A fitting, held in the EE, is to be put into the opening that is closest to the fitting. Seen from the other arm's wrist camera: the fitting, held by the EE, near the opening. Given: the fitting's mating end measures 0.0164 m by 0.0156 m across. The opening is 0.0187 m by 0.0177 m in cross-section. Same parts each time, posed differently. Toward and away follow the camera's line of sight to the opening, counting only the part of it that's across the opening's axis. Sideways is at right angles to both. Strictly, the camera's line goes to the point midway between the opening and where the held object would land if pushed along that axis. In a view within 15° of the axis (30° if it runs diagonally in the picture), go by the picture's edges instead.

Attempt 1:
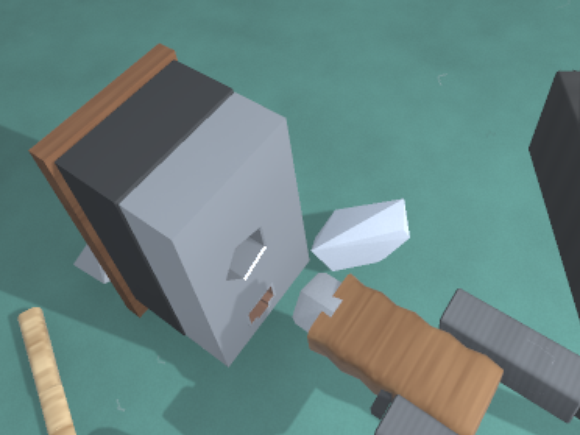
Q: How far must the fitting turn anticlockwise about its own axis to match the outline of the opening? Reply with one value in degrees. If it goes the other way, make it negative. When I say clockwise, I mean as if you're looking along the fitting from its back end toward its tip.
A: 0
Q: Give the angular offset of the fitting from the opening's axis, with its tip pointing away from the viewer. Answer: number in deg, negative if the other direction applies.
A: 0
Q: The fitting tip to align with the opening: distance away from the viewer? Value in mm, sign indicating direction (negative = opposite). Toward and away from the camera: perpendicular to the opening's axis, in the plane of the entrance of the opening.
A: 0
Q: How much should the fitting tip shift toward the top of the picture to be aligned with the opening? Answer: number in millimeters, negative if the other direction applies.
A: 0
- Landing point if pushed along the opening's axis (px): (247, 257)
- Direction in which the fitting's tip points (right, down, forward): [-0.81, -0.37, 0.45]

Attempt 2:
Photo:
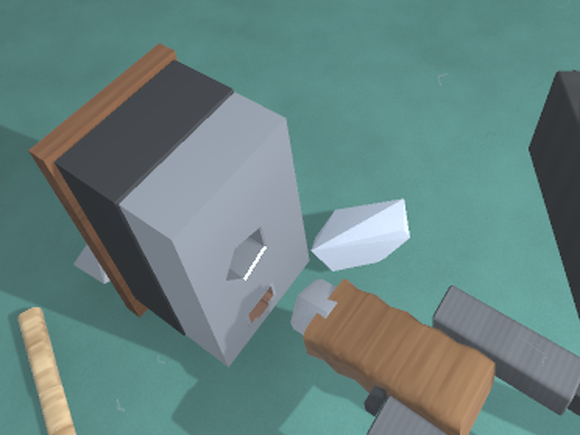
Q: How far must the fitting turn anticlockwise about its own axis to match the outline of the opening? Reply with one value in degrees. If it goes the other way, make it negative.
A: 4
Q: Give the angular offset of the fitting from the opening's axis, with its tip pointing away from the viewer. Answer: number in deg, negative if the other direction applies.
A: 7
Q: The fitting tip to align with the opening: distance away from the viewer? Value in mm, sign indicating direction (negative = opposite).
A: -7
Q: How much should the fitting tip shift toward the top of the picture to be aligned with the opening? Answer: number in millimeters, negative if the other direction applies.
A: 2
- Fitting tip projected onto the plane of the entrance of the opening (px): (251, 267)
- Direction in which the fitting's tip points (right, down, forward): [-0.80, -0.27, 0.54]

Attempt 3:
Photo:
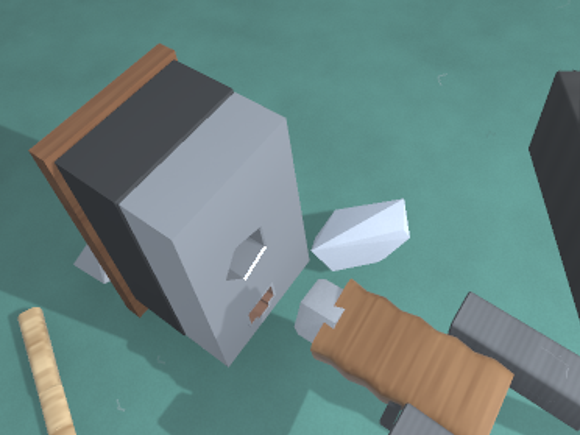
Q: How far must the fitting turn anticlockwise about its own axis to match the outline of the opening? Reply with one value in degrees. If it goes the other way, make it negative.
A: -7
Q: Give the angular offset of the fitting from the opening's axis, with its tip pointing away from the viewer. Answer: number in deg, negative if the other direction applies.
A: -2
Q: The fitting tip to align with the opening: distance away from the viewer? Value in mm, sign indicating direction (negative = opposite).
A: 5
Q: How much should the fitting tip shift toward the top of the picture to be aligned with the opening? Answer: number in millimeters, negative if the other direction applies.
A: 2
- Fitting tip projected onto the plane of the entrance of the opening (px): (238, 257)
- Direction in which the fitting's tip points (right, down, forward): [-0.84, -0.36, 0.41]

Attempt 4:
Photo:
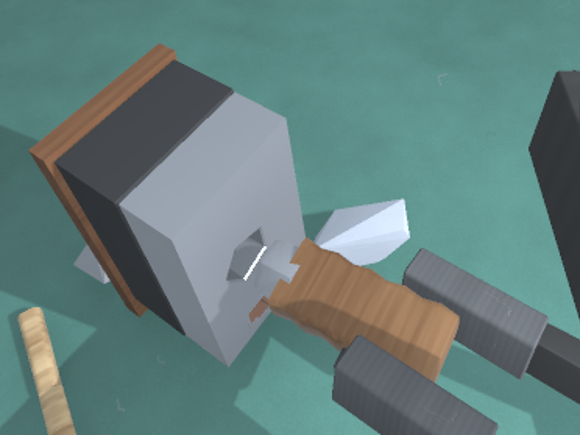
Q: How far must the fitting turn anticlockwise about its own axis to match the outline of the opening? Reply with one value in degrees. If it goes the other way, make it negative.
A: -8
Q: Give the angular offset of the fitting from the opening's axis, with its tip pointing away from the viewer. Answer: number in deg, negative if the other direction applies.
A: -1
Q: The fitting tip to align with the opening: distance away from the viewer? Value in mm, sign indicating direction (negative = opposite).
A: 5
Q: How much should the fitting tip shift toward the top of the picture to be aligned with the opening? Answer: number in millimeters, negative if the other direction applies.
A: -2
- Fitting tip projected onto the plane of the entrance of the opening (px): (244, 248)
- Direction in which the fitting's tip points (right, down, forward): [-0.86, -0.32, 0.41]

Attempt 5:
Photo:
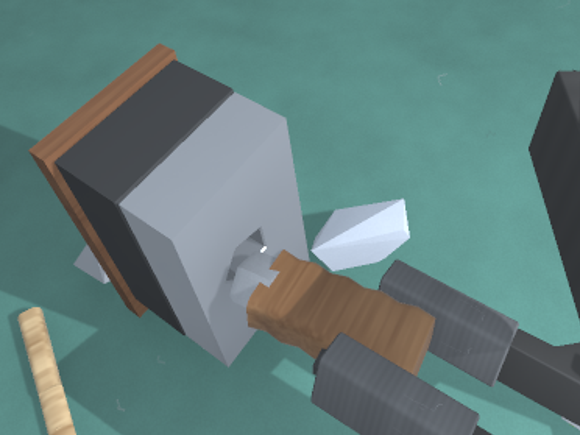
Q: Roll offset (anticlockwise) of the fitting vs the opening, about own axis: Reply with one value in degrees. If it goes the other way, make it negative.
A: -10
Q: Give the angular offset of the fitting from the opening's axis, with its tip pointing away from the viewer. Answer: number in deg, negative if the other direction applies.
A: -2
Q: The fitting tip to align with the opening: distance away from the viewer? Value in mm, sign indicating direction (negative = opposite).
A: 4
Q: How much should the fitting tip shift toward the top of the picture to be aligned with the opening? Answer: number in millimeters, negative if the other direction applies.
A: 5
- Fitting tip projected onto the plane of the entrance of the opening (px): (232, 269)
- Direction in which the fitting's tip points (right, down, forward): [-0.89, -0.27, 0.37]

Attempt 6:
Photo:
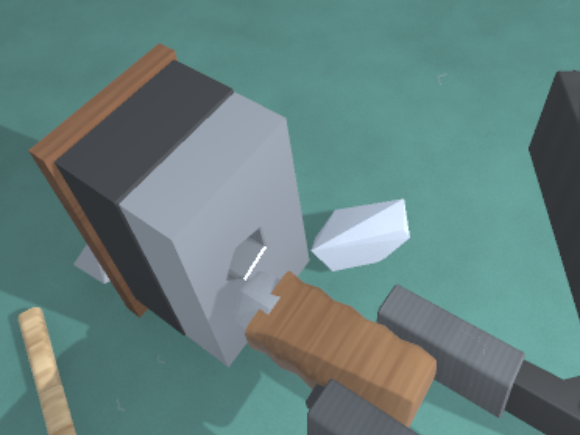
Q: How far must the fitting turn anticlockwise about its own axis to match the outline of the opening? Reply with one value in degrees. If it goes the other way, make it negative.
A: -1
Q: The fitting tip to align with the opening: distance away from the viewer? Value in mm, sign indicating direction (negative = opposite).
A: 3
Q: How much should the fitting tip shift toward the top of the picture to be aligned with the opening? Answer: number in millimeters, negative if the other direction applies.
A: 9
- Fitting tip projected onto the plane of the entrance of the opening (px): (227, 280)
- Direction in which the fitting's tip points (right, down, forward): [-0.83, -0.33, 0.45]

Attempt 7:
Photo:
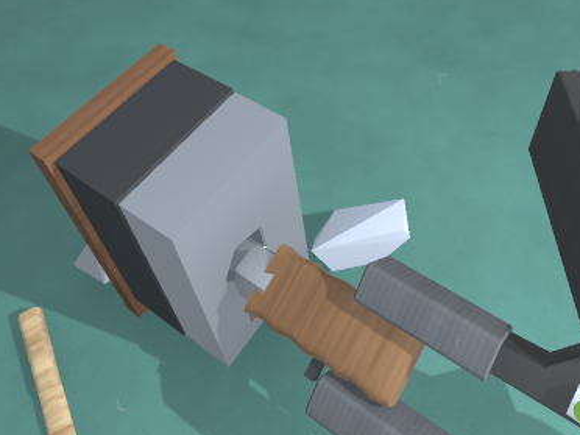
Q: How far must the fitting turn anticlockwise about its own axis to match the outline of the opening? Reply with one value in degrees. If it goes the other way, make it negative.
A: -24
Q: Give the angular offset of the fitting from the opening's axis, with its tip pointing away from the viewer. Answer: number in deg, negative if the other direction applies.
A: 0
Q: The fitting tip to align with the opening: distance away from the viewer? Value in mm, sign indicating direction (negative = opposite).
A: 1
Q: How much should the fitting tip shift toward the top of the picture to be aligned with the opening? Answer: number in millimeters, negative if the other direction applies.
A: 2
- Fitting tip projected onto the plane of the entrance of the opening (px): (243, 261)
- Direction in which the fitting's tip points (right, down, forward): [-0.82, -0.37, 0.44]

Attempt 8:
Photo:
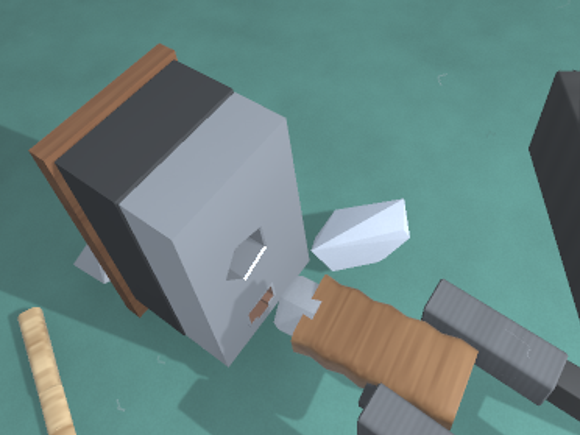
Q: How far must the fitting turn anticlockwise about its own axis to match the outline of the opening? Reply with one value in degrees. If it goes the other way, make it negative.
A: -2
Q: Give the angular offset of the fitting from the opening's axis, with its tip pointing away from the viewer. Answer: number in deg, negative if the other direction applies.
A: -4
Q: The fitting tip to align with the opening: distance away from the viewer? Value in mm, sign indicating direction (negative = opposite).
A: -5
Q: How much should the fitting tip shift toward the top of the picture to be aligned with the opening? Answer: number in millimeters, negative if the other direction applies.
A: 4
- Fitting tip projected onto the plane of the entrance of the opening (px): (244, 272)
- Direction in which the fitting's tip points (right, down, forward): [-0.88, -0.32, 0.35]
